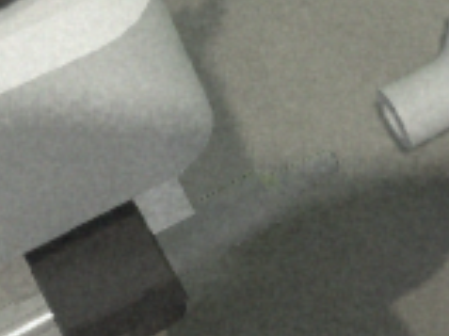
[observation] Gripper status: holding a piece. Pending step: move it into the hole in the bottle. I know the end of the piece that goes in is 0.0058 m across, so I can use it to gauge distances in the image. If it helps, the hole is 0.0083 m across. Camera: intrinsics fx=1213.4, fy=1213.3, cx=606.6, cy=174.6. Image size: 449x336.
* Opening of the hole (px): [393, 119]
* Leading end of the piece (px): [334, 158]
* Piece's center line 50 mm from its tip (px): [85, 296]
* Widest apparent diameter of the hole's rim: 43 px
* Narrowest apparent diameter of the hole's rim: 8 px
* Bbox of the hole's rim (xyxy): [382, 100, 404, 138]
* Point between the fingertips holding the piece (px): [138, 285]
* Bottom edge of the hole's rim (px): [404, 138]
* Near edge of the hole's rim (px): [397, 117]
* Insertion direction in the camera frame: [0.82, -0.47, 0.32]
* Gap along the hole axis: 13.1 mm
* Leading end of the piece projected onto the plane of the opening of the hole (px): [395, 126]
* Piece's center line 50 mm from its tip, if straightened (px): [81, 290]

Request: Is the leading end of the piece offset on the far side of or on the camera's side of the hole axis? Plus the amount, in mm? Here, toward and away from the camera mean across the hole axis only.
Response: Unclear from this view: somewhere between 7.0 mm to the camera's side and 5.0 mm to the far side. I'd look again from closer, or from another side.
